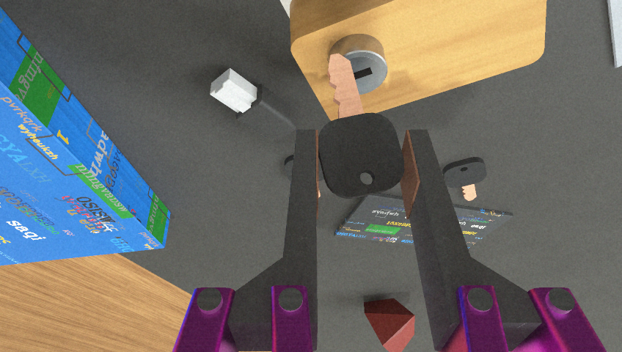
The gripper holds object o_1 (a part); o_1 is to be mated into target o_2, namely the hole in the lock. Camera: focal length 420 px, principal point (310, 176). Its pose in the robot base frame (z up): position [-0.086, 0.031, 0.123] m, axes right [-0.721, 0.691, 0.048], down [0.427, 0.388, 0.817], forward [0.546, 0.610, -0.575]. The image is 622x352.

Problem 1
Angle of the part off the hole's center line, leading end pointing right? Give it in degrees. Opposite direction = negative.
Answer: -6
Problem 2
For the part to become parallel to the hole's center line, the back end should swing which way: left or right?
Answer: left
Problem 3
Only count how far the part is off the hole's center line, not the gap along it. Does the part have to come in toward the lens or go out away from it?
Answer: out
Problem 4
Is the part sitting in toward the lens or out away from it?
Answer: in
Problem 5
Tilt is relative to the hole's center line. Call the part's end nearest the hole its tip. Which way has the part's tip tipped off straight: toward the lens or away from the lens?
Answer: Toward the lens, by 25°.
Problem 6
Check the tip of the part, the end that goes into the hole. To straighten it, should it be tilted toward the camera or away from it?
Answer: Away from it
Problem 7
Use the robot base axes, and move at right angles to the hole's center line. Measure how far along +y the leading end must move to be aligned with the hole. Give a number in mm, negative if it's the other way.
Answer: +11
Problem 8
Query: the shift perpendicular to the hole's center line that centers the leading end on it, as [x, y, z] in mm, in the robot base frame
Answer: [-0.2, 11.5, 0.0]
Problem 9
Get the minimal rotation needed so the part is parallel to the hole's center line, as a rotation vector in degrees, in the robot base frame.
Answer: [25, -8, 0]
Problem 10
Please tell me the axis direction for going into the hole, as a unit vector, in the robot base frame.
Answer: [0.00, 0.00, -1.00]
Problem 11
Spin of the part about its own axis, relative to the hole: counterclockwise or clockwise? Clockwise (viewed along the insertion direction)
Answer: clockwise
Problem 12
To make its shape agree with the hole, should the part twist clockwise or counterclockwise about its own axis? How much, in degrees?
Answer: counterclockwise, 23°
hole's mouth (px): (358, 74)
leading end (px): (334, 56)
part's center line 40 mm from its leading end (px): (368, 187)
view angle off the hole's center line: 42°
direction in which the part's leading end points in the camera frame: [-0.23, -0.96, 0.18]
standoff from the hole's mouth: 1 mm
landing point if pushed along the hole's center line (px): (333, 54)
